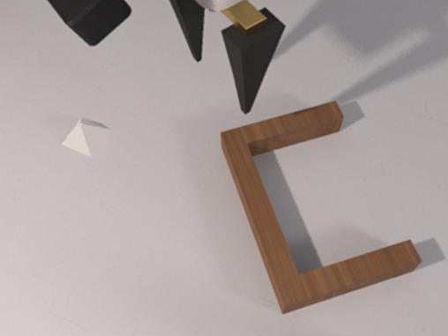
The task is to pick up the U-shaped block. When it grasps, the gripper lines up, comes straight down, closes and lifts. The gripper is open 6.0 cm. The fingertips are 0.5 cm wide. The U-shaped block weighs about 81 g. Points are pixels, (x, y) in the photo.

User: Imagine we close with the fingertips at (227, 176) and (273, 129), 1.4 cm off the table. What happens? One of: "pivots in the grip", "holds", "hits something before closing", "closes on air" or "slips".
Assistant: hits something before closing
